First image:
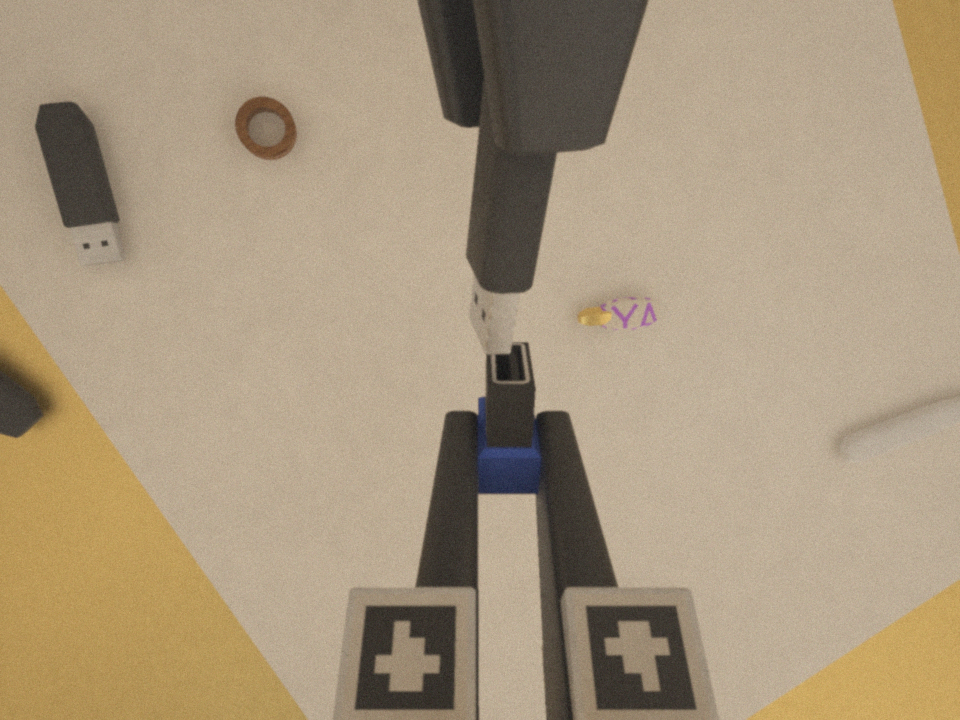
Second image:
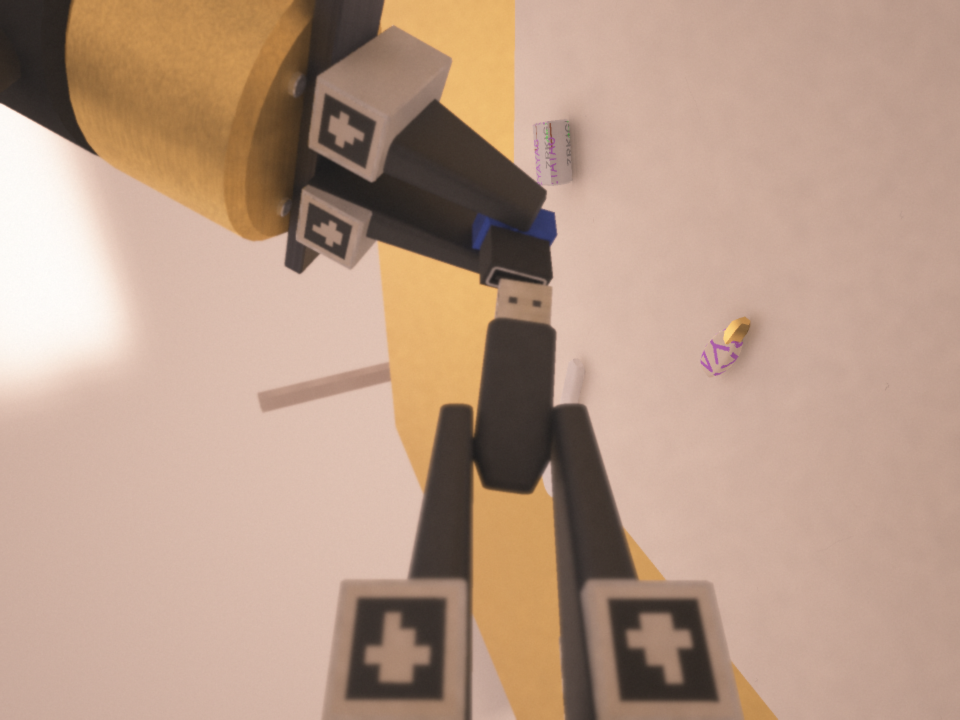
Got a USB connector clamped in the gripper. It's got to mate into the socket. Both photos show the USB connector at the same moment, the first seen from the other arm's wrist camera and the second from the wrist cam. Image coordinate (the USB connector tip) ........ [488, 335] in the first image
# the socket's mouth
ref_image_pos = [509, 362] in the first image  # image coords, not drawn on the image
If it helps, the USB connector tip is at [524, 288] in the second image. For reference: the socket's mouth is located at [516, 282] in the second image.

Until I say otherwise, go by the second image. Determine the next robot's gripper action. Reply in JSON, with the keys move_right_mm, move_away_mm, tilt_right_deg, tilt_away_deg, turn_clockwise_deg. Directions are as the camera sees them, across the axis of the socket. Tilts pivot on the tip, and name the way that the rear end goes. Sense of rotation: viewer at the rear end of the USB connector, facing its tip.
{"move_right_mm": -1.9, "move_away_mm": 3.2, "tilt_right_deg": 6, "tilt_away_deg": -4, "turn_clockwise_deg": 14}
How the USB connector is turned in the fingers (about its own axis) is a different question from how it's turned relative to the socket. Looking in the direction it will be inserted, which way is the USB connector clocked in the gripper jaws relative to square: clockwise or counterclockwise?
Clockwise
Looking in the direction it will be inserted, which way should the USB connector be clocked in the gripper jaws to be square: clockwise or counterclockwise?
Counterclockwise
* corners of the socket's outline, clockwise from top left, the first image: [494, 344], [521, 344], [526, 381], [496, 381]
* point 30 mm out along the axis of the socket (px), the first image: [515, 191]
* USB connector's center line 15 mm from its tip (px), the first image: [500, 255]
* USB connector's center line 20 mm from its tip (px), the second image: [518, 362]
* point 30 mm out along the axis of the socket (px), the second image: [521, 386]
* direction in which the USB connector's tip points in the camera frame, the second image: [0.11, -0.85, 0.52]
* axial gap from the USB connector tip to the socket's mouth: 5.2 mm
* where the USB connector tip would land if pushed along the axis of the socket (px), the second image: [523, 271]
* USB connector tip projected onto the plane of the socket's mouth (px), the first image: [488, 361]
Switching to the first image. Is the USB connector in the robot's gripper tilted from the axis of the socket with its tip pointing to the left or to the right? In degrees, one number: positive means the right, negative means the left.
-6
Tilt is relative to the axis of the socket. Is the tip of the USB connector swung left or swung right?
It's swung left.
